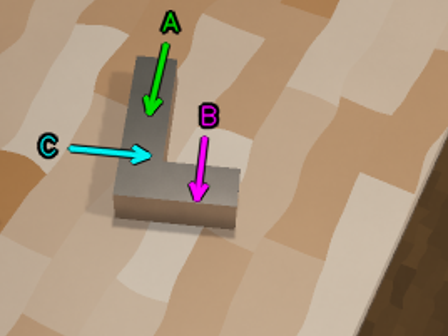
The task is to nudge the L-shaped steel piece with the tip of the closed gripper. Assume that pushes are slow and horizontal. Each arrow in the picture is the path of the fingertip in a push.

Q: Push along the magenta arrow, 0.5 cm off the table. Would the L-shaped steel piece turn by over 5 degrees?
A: Yes
